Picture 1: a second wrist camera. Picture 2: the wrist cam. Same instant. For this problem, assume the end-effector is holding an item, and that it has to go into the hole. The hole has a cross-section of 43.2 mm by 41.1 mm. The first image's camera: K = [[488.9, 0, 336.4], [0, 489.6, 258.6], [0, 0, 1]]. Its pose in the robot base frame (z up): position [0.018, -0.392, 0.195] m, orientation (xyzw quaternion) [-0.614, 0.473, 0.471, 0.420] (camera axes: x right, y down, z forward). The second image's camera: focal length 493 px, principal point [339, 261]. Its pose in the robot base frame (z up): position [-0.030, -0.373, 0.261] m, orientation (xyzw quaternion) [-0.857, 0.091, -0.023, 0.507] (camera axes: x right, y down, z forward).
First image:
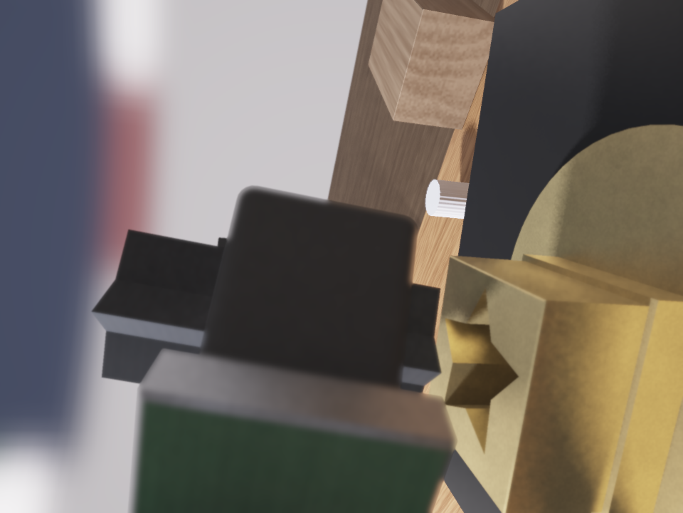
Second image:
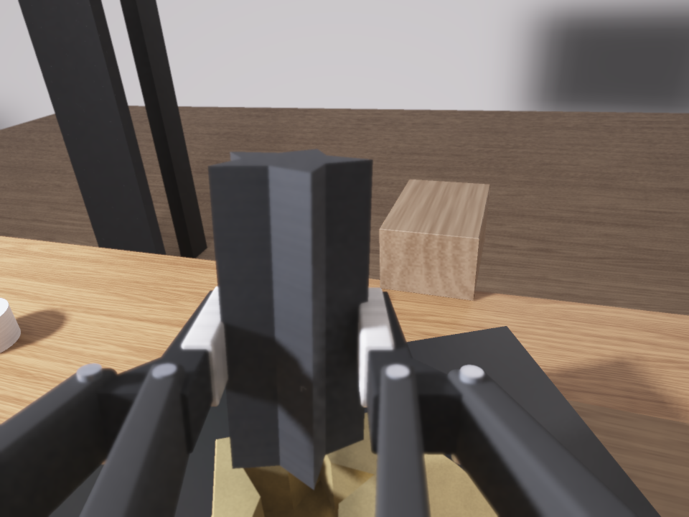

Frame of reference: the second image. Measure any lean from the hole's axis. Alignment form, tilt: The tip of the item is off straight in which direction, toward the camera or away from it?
The tip is off straight by 8° toward the camera.
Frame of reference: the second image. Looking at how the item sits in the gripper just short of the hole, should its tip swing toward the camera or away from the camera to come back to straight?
Its tip should swing 8° away from the camera.
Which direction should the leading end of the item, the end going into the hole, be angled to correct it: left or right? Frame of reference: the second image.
right
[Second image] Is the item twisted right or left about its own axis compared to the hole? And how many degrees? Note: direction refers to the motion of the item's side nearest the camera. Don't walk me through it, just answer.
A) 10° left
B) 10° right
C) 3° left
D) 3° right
A
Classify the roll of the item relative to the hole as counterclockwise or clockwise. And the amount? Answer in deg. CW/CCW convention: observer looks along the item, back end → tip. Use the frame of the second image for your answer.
Clockwise, 10°
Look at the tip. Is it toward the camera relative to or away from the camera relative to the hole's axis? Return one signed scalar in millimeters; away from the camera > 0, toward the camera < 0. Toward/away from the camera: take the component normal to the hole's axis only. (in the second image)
8
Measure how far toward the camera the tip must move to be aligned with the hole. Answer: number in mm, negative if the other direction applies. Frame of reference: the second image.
8
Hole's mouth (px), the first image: [472, 366]
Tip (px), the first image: [421, 353]
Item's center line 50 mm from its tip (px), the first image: [249, 322]
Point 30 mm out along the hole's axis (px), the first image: [368, 364]
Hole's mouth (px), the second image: [301, 488]
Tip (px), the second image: [295, 439]
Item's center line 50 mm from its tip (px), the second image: [291, 288]
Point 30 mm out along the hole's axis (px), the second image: [291, 417]
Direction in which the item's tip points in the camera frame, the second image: [-0.01, 0.94, 0.34]
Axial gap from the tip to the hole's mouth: 12 mm
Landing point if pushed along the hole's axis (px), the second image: [299, 465]
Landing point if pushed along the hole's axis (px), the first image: [459, 354]
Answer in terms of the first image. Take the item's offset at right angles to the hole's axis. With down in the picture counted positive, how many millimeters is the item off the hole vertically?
-3 mm
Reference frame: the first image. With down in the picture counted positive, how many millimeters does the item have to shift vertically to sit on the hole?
3 mm
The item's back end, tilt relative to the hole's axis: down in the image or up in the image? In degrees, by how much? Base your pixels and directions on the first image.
Up, 8°
